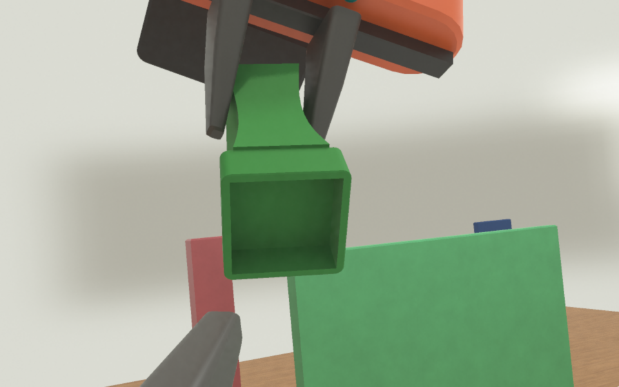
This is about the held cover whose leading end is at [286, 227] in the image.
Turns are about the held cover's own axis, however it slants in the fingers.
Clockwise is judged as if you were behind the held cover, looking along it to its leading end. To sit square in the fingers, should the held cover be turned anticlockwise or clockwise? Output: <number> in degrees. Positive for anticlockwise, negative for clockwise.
19
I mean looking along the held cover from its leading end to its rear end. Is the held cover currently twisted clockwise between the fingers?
No
